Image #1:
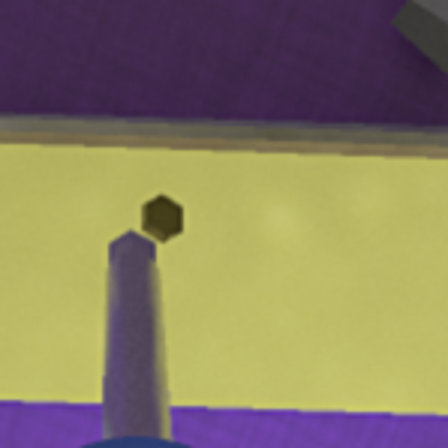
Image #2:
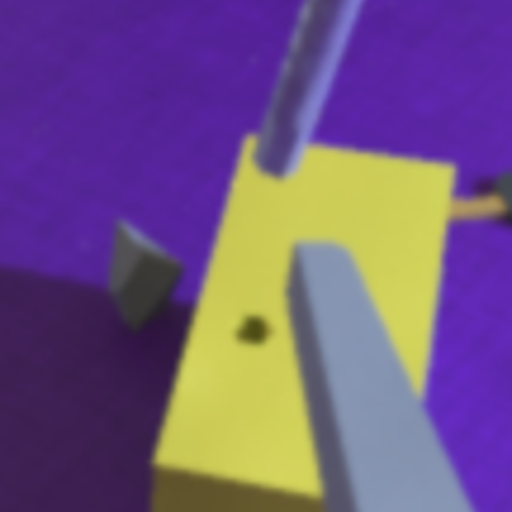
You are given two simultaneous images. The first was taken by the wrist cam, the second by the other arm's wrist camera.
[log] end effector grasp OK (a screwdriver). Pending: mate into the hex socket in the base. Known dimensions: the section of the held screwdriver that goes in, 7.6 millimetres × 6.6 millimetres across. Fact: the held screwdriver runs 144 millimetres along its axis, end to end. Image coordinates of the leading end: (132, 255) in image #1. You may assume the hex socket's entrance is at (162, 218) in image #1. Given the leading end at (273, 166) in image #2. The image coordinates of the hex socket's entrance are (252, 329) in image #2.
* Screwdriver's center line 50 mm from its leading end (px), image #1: (136, 402)
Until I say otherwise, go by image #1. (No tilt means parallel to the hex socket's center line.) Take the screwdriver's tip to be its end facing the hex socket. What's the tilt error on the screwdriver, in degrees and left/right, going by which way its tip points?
6.1° left
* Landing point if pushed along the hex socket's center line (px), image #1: (159, 222)
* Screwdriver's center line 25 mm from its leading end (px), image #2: (320, 34)
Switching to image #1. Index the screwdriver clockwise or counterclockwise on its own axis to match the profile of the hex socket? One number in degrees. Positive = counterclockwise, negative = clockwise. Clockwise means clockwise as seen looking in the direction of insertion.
-1.9
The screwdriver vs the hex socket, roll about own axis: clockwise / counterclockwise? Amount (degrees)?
Counterclockwise, 1.9°
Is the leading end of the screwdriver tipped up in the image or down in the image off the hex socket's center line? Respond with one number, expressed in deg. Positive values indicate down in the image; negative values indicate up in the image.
-11.0
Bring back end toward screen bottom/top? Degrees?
Toward screen top, 11.0°
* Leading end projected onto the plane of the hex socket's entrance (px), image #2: (255, 332)
